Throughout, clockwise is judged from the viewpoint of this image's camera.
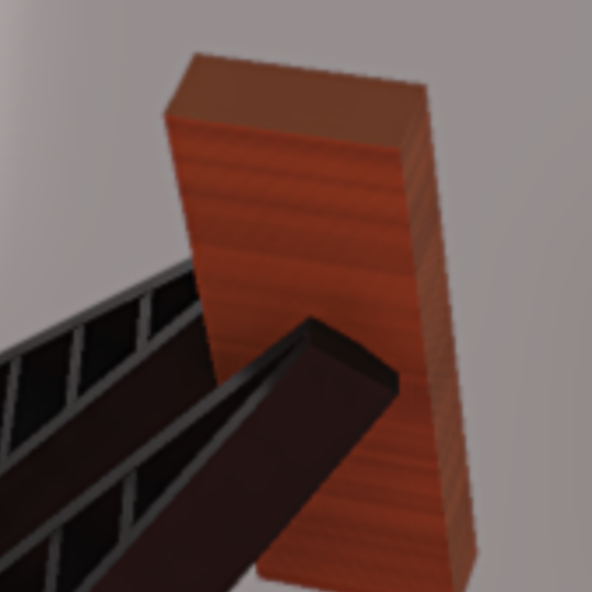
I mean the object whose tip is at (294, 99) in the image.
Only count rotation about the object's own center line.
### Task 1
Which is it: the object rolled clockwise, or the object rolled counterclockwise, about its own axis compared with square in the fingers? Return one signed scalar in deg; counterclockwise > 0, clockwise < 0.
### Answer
-17

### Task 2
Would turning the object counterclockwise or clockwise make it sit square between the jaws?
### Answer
Counterclockwise
